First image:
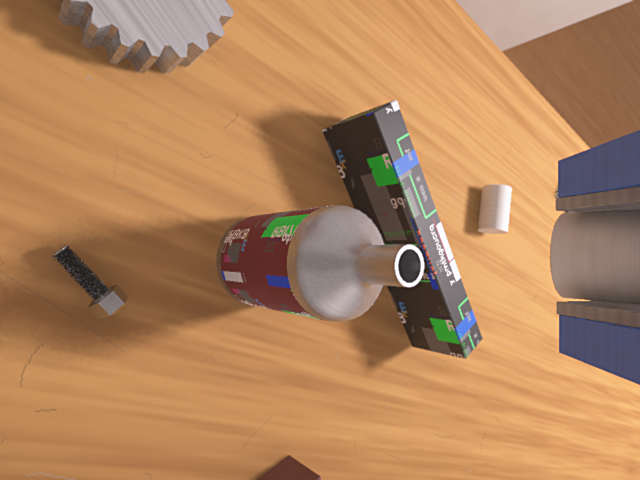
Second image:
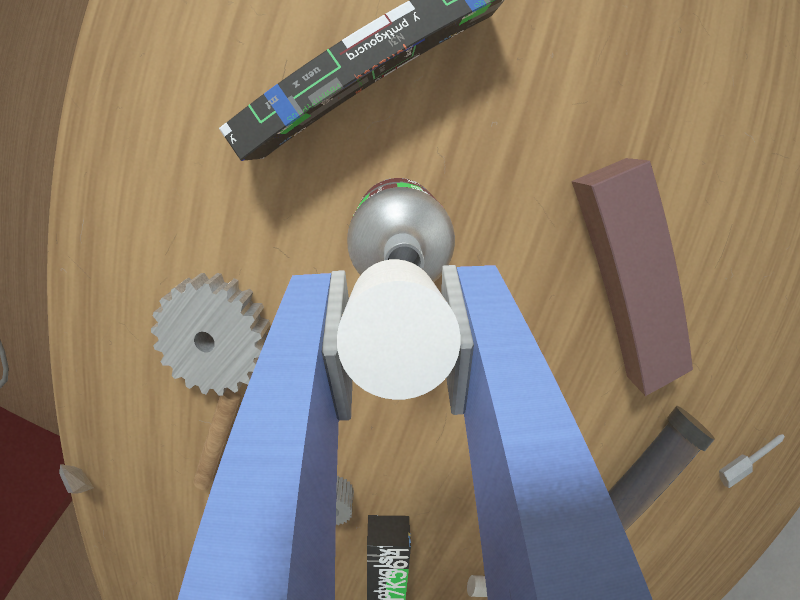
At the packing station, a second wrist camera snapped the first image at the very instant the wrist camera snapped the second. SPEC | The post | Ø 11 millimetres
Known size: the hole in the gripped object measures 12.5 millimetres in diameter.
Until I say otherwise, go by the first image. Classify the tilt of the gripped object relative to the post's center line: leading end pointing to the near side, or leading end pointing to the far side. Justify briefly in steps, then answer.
If it were straight, the gripped object would be seen about 65° from end-on
It's seen about 73° from end-on
Its rear end leans 73 - 65 = 8° to the far side, so its leading end points to the near side
Answer: Near side

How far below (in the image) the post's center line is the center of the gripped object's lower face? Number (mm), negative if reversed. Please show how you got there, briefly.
Leading end at (564, 255), post at (409, 265)
Gap along the axis ≈ 37.1 mm
Pushed straight on, it lands at (415, 253)
Its miss has a component of 12.0 px toward the top of the picture
Scale that way ≈ 3.89 px/mm
Offset = 12.0 / 3.89 = 3.1 mm
Answer: -3.1

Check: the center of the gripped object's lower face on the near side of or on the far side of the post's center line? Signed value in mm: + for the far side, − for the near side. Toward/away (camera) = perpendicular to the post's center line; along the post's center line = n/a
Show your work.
The first image: leading end at (564, 255), post at (409, 265)
The second image: leading end at (394, 302), post at (404, 262)
Let g be the gap along the axis, d the offset away from the first image's camera, and s the offset downward in the first image
s ≈ -3.1 mm
In the first image it looks 28.9 mm out along the axis: 0.74 g + 0.67 d + 0.01 s = 28.9
In the second image it looks 7.1 mm out along the axis: 0.25 g - 0.96 d + 0.11 s = 7.1
Solving: g = 37.3 mm, d = 2.0 mm
Answer: 2.0

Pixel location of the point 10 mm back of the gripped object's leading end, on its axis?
(626, 256)

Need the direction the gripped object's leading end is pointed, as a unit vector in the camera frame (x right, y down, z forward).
[-0.70, 0.00, 0.71]

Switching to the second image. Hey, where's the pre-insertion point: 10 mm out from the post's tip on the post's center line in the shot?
(405, 272)

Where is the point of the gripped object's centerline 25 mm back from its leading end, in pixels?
(398, 339)

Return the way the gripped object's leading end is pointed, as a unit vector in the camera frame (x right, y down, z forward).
[-0.03, -0.19, 0.98]

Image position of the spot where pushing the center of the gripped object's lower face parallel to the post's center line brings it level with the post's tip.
(392, 256)

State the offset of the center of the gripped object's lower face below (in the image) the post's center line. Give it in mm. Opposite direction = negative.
-1.9

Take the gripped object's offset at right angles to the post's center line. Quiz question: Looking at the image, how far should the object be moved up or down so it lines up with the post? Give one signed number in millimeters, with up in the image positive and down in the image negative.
-1.9 mm
